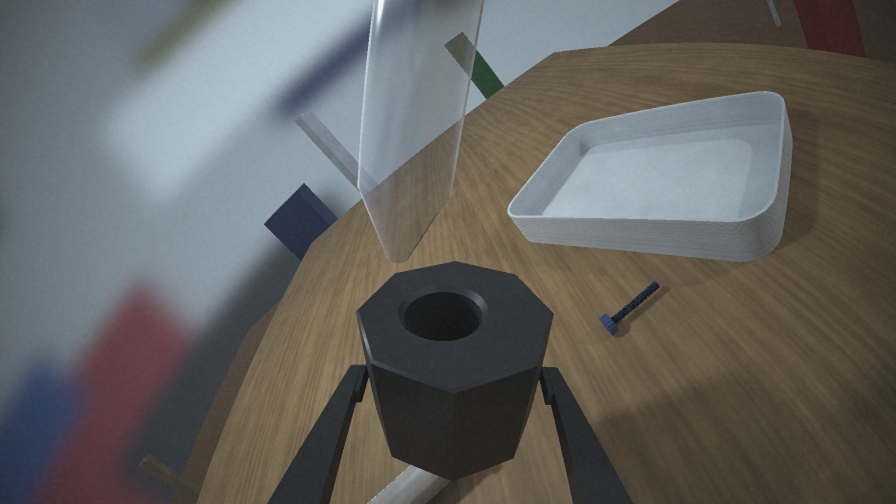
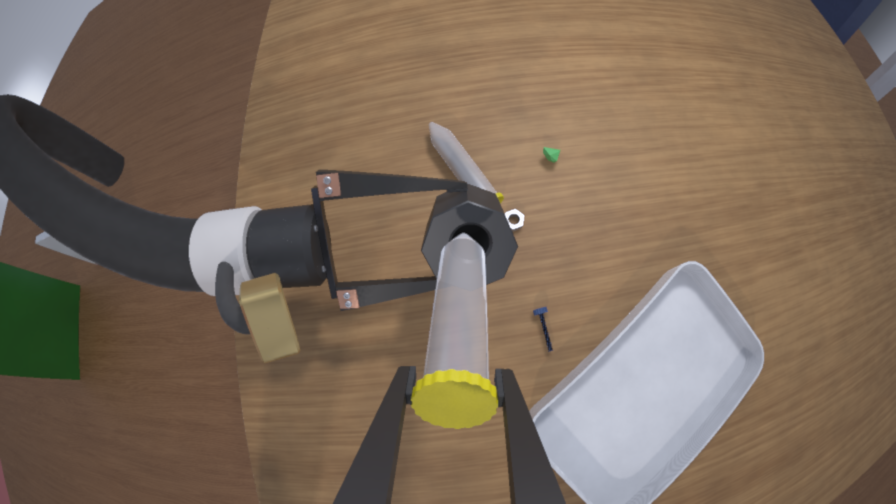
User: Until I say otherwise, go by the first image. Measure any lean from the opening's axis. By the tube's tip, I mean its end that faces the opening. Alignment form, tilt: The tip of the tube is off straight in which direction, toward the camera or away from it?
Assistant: The tip is off straight by 4° away from the camera.

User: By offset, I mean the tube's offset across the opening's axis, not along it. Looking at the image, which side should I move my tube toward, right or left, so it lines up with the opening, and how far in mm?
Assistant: Right, 13.7 mm

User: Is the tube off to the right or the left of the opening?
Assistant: It's off to the left.

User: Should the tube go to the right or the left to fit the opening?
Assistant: It should go to the right.

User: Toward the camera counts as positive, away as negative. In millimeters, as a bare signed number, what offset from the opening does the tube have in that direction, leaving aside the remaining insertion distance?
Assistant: 3.2

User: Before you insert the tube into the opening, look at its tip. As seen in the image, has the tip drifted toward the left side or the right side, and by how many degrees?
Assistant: The left side, 8 degrees

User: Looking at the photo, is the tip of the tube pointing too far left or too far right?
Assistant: It's pointing too far left.

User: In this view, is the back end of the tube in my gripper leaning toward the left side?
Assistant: No
